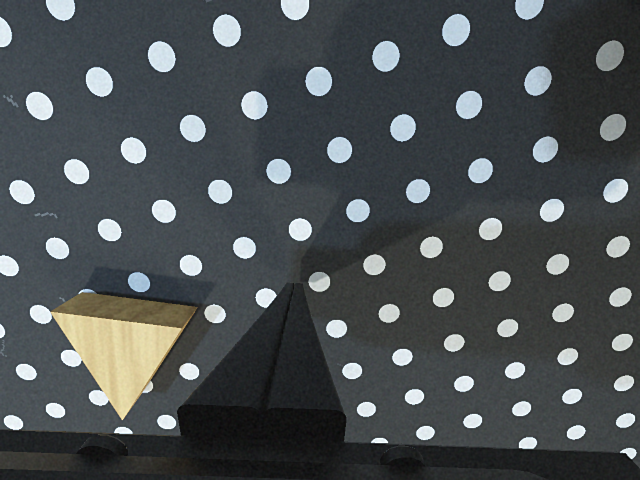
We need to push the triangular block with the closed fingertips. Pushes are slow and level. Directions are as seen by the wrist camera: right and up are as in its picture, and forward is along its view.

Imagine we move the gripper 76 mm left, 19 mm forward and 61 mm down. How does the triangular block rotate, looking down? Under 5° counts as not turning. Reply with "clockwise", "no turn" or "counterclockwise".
no turn

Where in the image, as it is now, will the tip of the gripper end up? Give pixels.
(102, 442)
